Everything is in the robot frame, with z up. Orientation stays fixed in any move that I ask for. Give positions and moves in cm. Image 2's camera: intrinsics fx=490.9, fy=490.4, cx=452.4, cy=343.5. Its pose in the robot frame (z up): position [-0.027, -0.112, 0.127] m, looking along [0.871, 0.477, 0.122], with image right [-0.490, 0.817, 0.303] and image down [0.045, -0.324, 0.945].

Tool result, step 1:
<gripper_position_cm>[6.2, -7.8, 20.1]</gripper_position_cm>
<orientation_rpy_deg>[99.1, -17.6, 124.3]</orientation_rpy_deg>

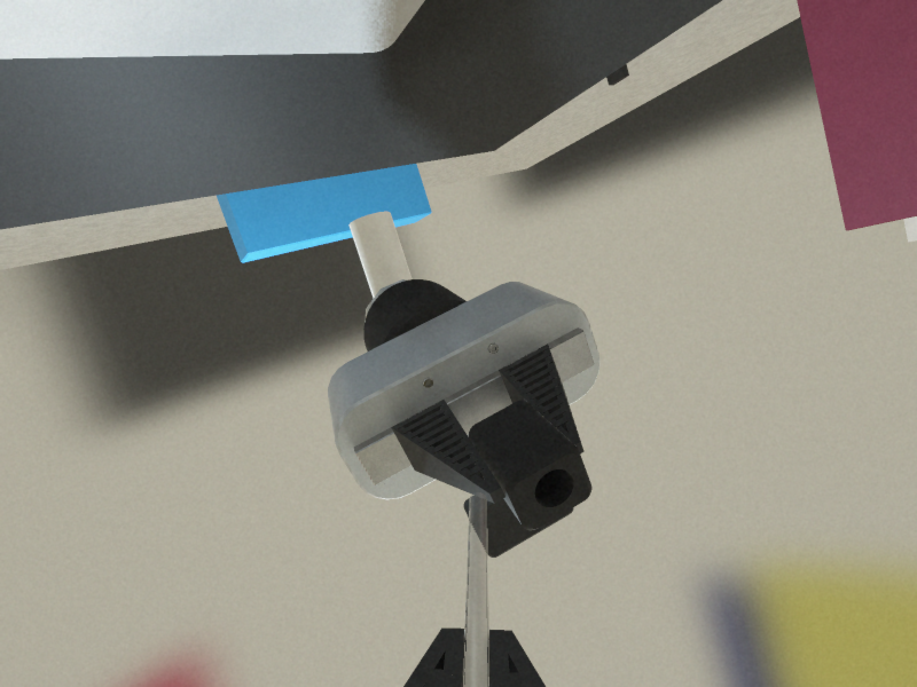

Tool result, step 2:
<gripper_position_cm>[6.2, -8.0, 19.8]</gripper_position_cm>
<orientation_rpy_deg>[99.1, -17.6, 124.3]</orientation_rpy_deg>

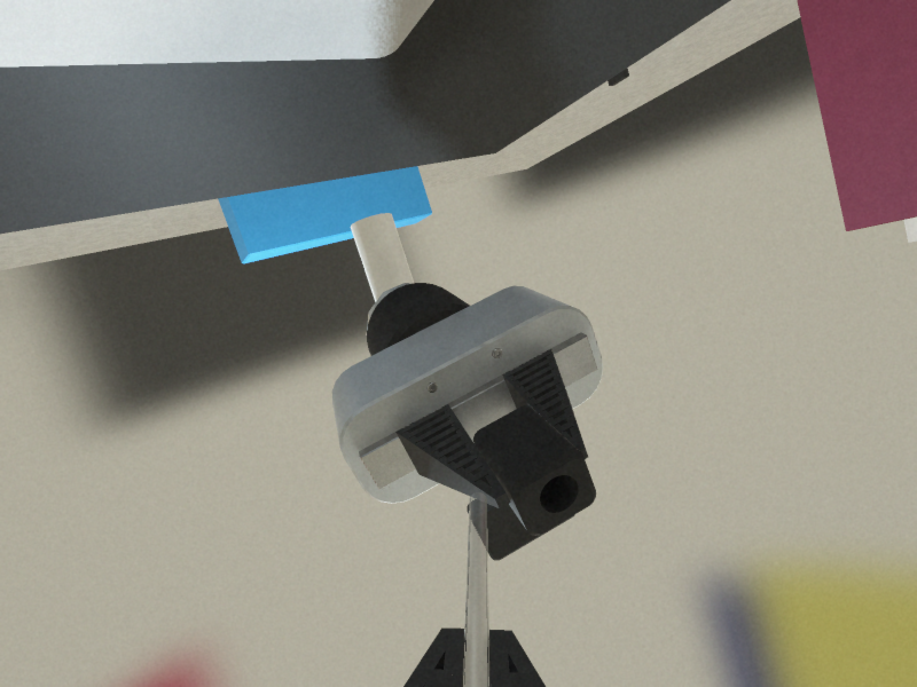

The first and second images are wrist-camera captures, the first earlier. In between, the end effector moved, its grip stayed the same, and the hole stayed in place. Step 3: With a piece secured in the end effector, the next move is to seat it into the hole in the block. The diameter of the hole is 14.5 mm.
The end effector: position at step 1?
[6.2, -7.8, 20.1]

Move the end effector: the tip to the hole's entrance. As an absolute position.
[6.5, -4.9, 21.3]

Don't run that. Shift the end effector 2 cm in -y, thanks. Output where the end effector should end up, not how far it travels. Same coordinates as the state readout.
[6.2, -10.0, 19.8]
